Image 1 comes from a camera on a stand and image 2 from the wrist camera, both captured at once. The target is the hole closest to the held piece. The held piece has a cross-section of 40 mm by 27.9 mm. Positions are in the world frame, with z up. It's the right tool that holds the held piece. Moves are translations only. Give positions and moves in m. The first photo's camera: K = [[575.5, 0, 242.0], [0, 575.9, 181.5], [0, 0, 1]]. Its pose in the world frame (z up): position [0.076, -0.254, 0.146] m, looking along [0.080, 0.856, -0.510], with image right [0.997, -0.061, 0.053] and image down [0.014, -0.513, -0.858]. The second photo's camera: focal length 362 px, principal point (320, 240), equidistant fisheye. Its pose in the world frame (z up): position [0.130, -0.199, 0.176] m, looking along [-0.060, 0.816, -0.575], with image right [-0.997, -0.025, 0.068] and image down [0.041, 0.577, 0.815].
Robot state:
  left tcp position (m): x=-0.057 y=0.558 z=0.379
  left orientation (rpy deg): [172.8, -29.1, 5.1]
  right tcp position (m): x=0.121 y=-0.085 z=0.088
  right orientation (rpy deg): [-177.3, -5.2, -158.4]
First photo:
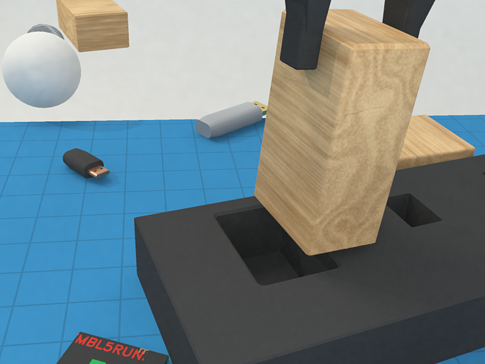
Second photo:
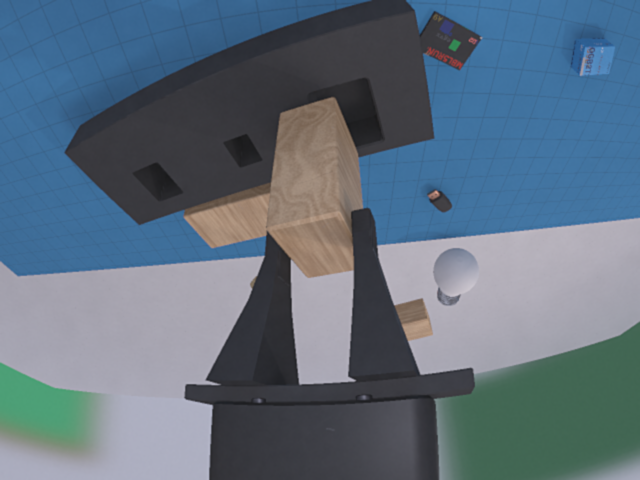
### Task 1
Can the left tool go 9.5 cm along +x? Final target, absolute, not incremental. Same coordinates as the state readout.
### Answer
x=0.038 y=0.558 z=0.379
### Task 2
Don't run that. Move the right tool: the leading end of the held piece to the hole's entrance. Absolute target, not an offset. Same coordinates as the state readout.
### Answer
x=0.107 y=-0.092 z=0.084
